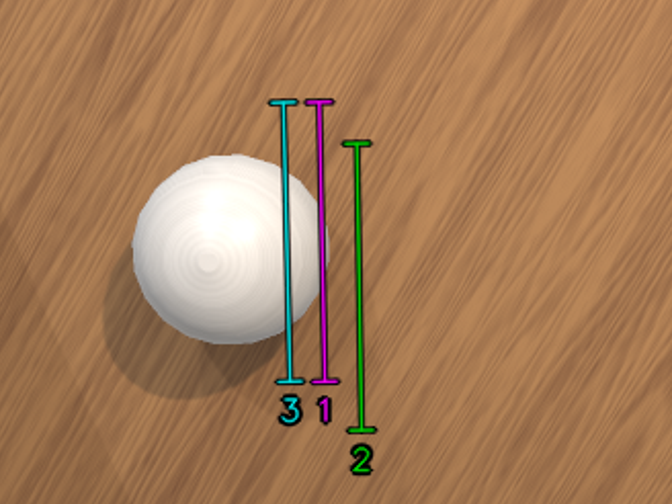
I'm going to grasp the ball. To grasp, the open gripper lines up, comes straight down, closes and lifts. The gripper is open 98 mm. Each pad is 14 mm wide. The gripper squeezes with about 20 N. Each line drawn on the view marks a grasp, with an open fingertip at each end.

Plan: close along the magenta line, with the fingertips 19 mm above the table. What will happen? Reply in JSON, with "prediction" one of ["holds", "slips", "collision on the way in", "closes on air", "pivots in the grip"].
{"prediction": "slips"}
